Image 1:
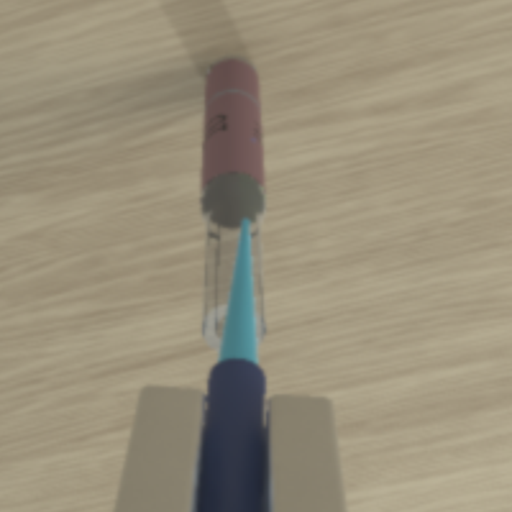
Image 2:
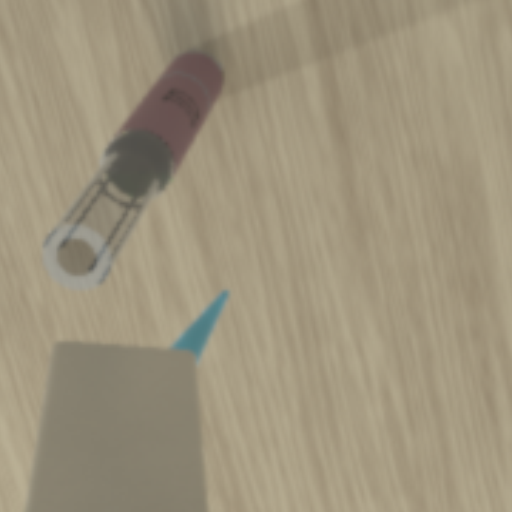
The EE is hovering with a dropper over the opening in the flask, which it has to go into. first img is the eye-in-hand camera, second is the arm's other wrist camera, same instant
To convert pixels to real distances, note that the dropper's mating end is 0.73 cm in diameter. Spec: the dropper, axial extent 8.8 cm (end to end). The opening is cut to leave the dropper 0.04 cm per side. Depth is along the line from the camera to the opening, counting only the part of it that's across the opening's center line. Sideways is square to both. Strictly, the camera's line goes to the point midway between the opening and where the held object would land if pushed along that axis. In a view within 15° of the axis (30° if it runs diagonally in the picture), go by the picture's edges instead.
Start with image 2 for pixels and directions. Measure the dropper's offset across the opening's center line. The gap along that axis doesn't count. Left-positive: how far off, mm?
-28.2 mm

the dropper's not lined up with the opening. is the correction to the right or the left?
to the left

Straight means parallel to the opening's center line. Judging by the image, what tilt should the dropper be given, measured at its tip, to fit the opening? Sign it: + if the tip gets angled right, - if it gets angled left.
-6°
